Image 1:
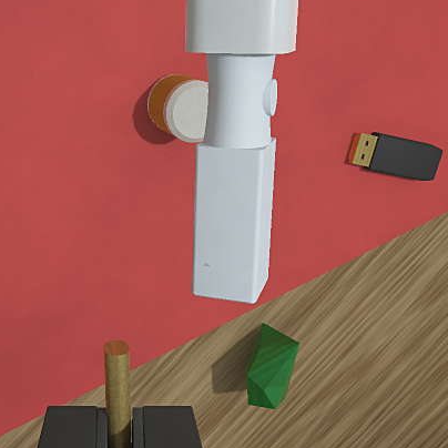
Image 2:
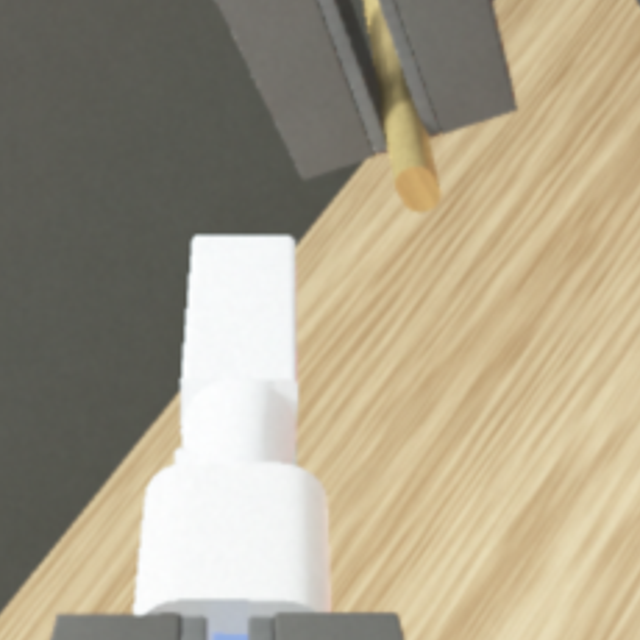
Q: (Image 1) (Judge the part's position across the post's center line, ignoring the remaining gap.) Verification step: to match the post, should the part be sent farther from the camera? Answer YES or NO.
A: YES
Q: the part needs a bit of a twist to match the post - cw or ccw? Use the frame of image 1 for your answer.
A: ccw
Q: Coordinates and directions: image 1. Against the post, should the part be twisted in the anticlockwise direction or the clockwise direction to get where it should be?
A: anticlockwise
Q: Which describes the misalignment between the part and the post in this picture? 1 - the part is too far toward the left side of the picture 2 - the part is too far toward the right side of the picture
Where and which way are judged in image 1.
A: 2
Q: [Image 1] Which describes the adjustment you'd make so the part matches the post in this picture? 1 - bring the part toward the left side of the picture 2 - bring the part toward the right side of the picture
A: 1
